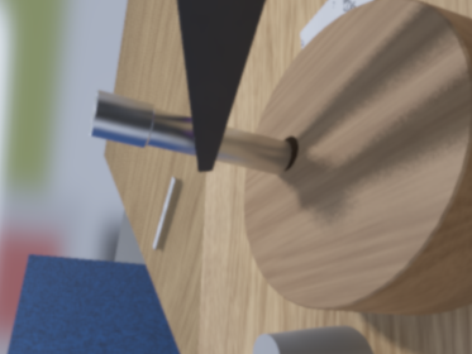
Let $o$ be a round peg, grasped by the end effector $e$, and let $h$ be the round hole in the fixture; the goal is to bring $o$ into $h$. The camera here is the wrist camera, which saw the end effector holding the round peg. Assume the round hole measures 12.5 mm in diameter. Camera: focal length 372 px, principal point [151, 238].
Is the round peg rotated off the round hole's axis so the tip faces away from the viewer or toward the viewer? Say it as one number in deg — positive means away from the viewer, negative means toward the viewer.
-2
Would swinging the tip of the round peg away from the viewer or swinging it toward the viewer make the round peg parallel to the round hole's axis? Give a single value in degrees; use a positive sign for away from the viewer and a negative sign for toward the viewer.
2
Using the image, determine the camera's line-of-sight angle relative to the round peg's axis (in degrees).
61°
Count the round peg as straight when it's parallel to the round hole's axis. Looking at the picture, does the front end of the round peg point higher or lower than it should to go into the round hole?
lower
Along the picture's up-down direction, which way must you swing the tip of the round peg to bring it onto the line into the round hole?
Upward
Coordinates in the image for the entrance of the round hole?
[287, 153]
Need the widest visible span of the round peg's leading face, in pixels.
35 px
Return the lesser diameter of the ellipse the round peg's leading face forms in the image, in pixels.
17 px
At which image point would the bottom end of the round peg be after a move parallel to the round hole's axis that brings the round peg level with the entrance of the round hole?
[282, 158]
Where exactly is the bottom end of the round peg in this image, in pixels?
[281, 158]
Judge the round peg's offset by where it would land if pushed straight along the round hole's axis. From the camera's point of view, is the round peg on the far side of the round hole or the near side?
The far side
